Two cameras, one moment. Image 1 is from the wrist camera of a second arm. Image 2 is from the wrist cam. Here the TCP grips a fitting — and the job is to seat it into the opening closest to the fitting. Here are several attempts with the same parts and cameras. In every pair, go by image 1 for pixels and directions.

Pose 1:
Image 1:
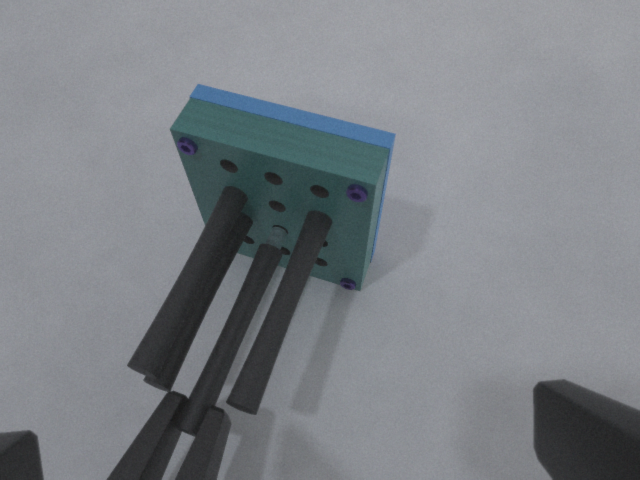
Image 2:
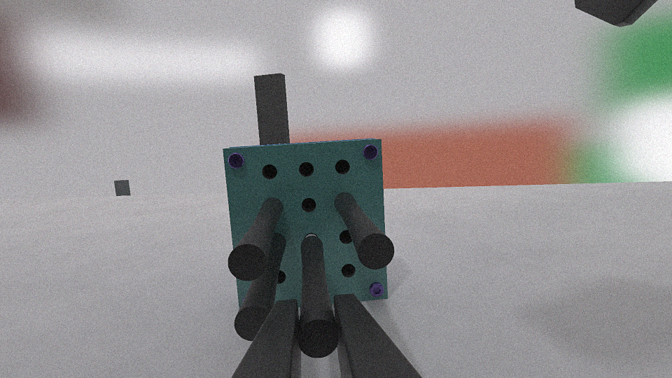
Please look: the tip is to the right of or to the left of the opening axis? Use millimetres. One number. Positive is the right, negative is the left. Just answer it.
0.0
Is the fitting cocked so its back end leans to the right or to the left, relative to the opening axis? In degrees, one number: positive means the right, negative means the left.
0
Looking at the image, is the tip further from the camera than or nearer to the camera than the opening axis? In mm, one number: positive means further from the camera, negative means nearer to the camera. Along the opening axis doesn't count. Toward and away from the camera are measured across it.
0.0
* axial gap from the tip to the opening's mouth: 0.6 mm

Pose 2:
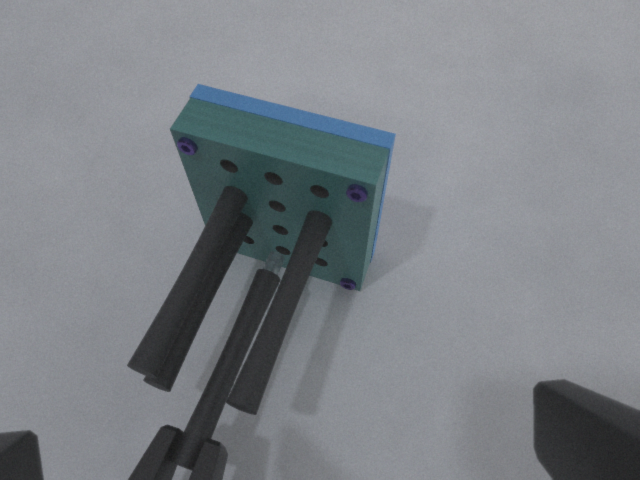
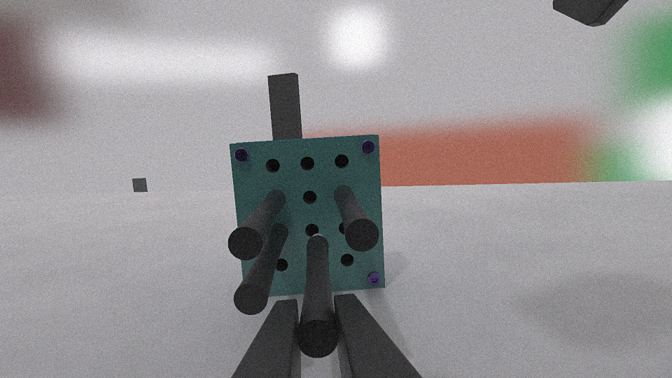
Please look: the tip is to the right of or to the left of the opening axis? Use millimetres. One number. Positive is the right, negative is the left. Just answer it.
3.0
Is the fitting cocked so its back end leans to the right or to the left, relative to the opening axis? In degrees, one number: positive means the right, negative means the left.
0
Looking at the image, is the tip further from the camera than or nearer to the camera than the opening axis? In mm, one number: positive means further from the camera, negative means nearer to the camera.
1.2
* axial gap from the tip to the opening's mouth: 9.8 mm

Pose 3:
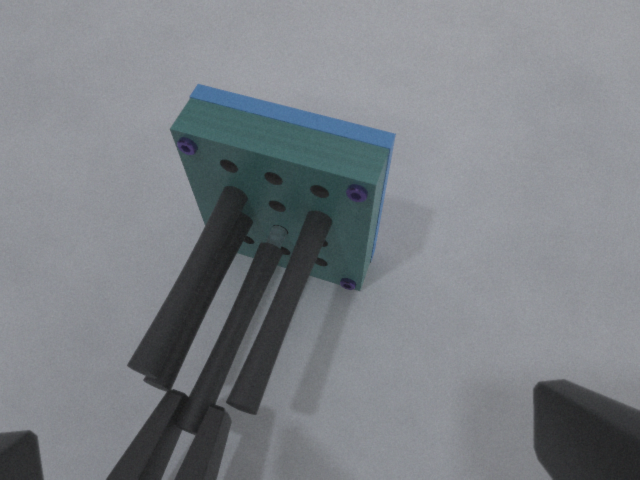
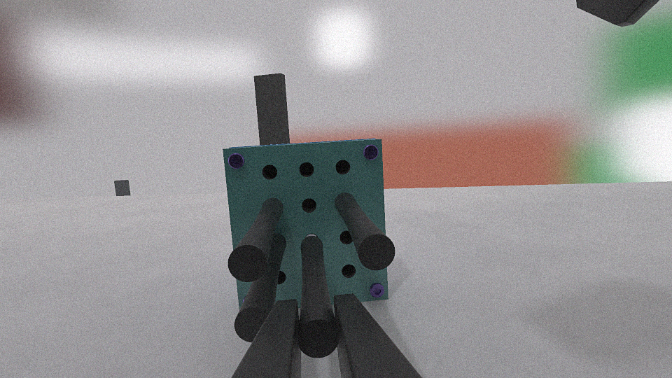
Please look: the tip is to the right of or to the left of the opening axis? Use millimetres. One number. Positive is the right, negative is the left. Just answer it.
-0.1
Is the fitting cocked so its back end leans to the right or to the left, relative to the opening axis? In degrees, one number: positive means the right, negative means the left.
0
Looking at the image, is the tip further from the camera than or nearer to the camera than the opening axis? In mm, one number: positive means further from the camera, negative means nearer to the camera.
-0.1
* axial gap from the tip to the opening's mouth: 0.2 mm

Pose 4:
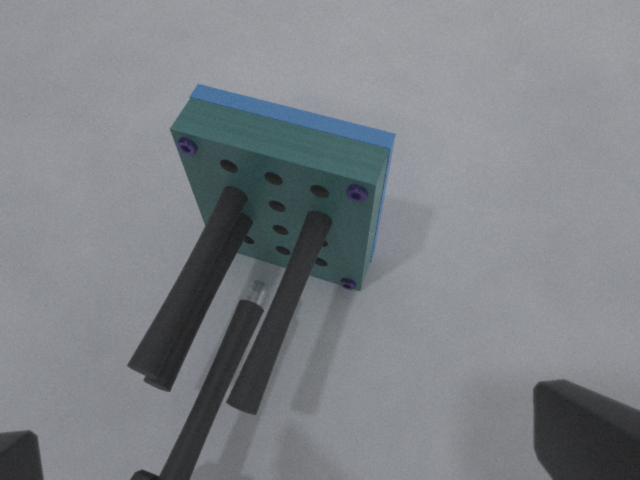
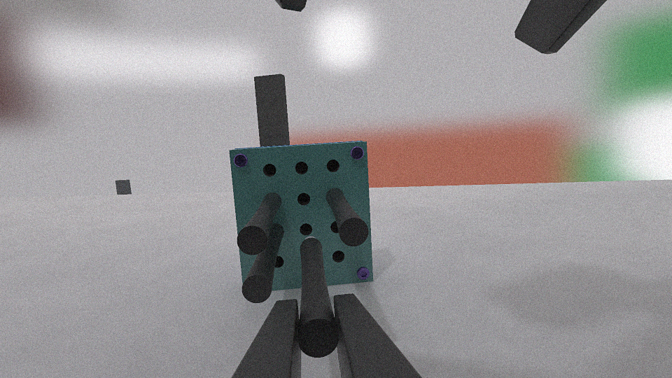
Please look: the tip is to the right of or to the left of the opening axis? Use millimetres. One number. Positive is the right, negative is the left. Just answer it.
1.9
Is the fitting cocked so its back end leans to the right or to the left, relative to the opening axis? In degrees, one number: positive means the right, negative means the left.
0
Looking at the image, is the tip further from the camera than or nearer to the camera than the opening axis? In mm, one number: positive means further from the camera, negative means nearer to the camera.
-0.7
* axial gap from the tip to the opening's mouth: 24.0 mm

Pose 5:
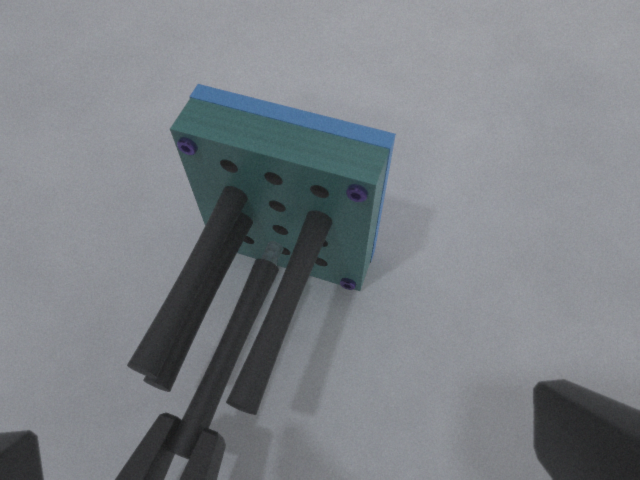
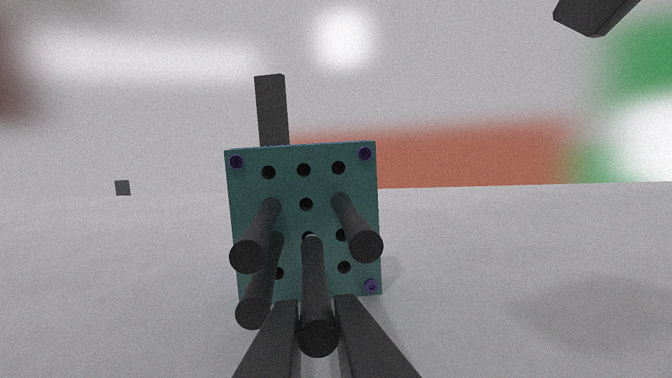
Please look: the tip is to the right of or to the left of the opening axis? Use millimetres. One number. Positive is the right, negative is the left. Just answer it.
1.0
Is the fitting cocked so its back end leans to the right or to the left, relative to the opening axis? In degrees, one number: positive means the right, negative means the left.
0
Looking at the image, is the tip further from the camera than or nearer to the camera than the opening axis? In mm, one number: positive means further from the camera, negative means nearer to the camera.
-1.2
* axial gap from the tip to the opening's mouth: 7.4 mm

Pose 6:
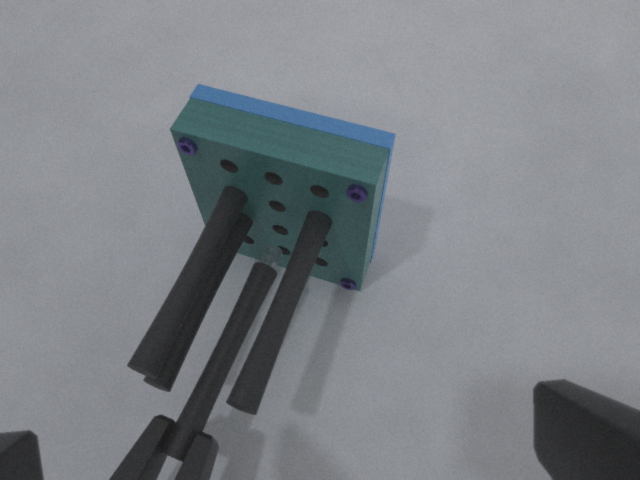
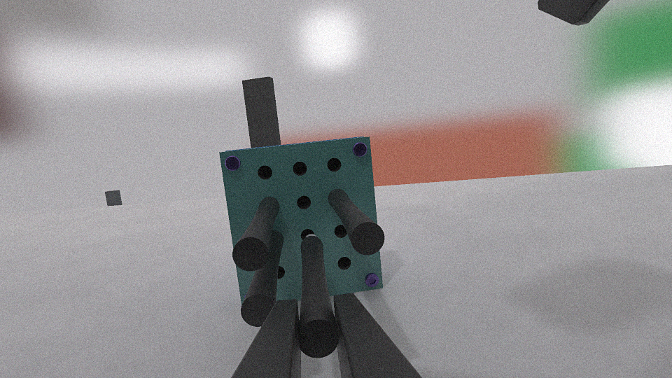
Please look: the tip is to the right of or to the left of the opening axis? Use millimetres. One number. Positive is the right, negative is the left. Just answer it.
1.3
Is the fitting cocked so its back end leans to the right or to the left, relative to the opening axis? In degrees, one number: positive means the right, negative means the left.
-1
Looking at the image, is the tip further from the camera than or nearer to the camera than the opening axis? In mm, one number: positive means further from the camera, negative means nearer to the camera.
-0.4
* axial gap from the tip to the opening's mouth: 8.6 mm
